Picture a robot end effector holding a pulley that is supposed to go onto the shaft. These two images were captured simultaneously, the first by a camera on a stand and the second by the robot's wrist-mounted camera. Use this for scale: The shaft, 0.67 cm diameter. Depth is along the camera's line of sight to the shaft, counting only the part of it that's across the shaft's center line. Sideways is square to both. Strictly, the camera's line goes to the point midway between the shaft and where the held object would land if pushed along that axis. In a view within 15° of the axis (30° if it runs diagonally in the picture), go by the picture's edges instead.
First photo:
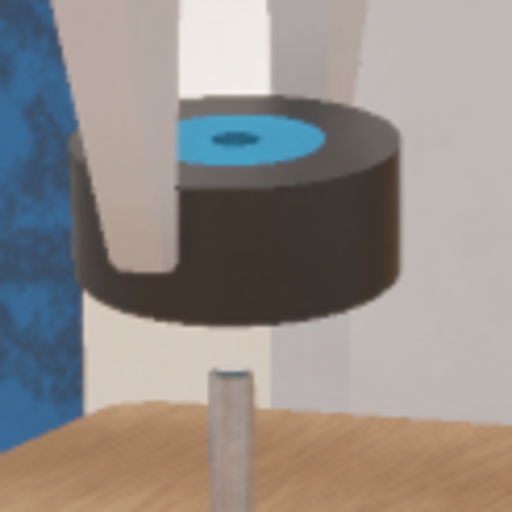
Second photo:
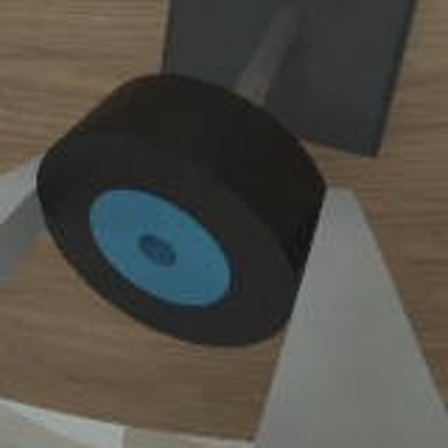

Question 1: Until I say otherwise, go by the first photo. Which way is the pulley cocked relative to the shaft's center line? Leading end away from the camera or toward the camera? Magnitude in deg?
away, 10°
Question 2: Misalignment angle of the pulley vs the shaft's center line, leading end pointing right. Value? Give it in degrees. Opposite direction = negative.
1
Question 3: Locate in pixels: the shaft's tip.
[231, 368]
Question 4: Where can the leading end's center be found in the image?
[238, 274]
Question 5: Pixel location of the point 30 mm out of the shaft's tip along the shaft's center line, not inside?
[229, 158]
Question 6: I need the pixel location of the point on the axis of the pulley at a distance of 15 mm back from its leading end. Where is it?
[236, 172]
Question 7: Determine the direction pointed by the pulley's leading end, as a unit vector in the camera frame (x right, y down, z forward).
[0.00, 0.91, 0.41]
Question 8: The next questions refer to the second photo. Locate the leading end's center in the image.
[208, 182]
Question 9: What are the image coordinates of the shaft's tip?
[227, 138]
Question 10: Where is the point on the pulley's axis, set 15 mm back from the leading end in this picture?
[170, 232]
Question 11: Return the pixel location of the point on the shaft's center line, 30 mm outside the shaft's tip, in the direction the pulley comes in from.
[180, 229]
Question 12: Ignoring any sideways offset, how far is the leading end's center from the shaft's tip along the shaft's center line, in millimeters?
13.7 mm
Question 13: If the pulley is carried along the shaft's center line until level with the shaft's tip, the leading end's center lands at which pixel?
[227, 143]
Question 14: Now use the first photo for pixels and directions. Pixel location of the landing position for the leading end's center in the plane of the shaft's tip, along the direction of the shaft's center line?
[239, 368]
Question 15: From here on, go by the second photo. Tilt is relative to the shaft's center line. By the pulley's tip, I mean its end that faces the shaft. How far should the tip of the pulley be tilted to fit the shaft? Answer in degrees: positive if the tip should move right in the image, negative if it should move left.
-7°
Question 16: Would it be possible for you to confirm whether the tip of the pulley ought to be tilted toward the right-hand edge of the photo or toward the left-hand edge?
It ought to be tilted toward the left-hand edge.
